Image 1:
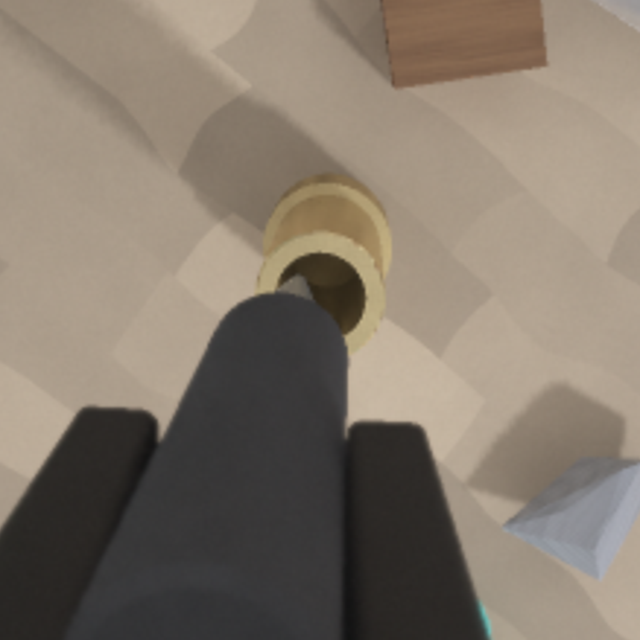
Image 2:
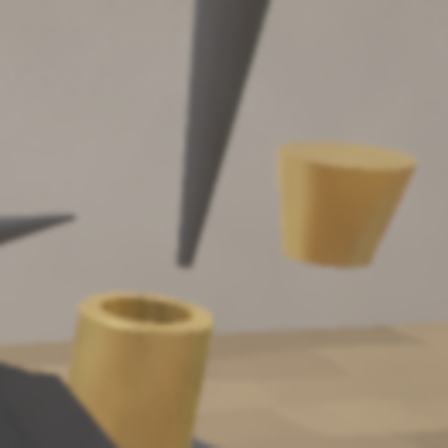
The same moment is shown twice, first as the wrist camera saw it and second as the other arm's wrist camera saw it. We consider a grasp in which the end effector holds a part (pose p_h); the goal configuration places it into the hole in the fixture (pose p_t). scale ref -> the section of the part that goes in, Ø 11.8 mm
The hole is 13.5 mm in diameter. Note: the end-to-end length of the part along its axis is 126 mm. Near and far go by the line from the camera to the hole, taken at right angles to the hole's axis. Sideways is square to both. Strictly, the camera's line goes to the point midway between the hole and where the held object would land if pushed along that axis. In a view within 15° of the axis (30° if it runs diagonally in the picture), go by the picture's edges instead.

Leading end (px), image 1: (298, 283)
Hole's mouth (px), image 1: (320, 298)
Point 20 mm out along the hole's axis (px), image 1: (316, 325)
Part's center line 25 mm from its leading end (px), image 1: (289, 318)
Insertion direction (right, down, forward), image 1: [-0.03, -0.34, 0.94]
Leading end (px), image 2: (184, 266)
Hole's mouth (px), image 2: (146, 310)
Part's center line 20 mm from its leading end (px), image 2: (208, 133)
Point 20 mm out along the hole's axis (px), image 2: (169, 180)
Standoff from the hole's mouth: 7.0 mm
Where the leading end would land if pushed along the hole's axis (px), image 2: (176, 311)
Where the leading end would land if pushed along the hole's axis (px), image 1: (300, 274)
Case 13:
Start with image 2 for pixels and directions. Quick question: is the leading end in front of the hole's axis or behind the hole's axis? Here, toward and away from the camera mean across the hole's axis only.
Behind
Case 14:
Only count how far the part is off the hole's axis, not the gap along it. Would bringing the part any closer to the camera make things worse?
No
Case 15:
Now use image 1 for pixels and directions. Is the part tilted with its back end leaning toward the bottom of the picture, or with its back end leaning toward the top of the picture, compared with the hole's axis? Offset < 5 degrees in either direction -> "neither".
neither
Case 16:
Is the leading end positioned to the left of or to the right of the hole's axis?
Left
